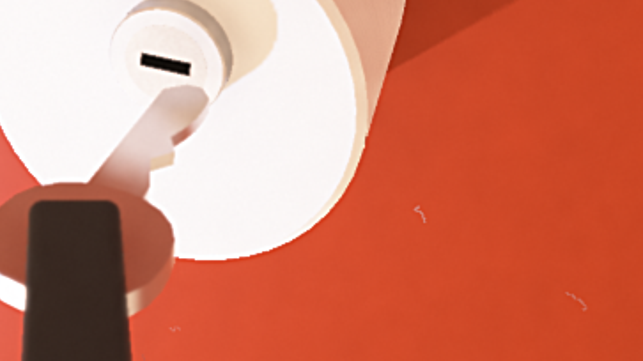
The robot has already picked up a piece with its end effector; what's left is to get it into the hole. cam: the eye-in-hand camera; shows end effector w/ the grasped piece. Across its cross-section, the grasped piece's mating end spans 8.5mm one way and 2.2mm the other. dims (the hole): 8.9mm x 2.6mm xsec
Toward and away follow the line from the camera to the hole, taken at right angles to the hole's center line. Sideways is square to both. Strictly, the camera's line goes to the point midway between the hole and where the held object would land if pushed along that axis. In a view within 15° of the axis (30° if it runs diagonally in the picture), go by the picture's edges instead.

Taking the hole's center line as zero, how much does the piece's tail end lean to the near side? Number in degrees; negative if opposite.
1
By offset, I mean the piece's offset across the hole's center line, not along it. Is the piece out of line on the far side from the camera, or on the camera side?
On the camera side, 3.3 mm.
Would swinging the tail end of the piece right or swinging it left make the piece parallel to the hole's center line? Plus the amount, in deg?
Right, 3 deg
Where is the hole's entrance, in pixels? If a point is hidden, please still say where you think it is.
(165, 64)
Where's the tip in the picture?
(194, 92)
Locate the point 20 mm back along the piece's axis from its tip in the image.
(149, 151)
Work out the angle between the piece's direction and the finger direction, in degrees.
25 deg
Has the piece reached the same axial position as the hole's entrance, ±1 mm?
No
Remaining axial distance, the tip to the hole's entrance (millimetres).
7.1 mm
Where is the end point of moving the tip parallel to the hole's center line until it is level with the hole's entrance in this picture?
(206, 71)
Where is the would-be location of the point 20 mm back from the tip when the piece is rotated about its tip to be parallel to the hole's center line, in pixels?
(154, 156)
